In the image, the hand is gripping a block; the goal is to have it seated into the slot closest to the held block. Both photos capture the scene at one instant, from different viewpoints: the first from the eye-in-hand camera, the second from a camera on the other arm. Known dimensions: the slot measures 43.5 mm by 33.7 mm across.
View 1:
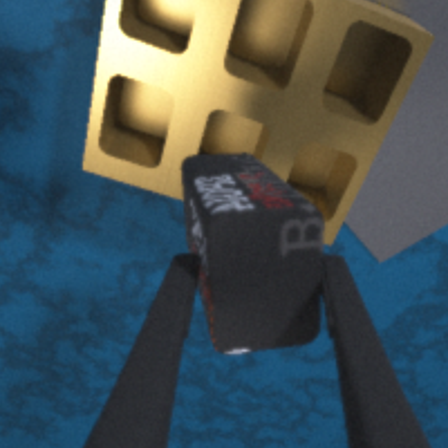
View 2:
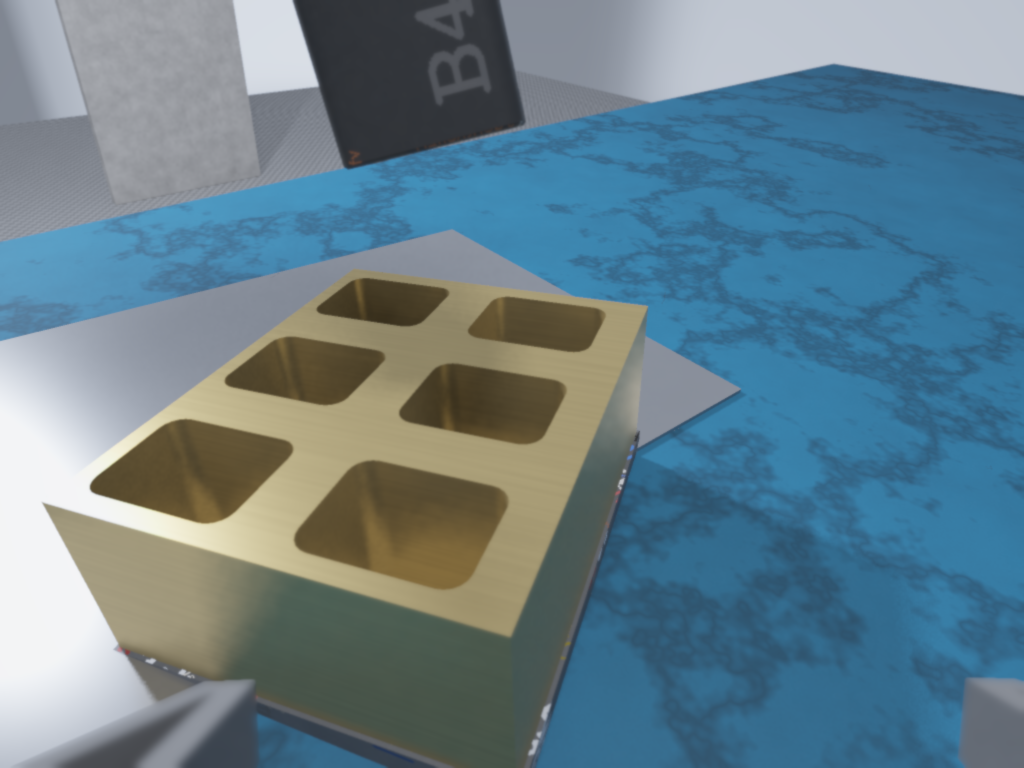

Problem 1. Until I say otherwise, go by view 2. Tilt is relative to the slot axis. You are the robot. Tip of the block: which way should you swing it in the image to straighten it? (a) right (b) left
b
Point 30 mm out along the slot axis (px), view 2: (479, 307)
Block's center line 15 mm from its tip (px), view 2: (422, 78)
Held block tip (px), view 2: (440, 146)

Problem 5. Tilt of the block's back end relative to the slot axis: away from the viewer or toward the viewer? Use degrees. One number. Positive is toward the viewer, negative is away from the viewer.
-13

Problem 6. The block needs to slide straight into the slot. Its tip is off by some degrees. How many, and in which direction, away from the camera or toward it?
13 degrees, toward the camera.
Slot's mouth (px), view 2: (484, 400)
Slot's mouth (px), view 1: (229, 155)

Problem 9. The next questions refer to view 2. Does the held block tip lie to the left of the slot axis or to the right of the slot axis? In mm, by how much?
Left, 7.0 mm
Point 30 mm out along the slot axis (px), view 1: (226, 178)
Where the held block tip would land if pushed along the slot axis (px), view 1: (229, 142)

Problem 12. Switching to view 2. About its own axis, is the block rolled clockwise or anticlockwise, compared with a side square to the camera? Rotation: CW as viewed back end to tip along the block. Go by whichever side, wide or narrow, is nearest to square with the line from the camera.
Clockwise
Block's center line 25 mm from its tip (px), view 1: (230, 220)
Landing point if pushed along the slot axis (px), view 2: (460, 400)

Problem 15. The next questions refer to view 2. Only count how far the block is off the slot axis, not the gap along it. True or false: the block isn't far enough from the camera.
False

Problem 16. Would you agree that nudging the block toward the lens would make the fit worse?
No
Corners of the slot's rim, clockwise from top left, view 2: (440, 360), (572, 382), (538, 448), (391, 419)
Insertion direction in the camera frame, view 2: [0.03, 0.84, 0.55]
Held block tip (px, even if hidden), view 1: (221, 203)

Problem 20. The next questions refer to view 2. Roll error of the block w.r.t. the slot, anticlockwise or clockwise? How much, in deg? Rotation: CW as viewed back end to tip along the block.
Anticlockwise, 19°

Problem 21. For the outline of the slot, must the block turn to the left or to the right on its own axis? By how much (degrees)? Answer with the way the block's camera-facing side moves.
Left, 19°

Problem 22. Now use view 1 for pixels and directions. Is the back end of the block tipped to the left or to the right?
right

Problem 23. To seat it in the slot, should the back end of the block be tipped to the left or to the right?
left
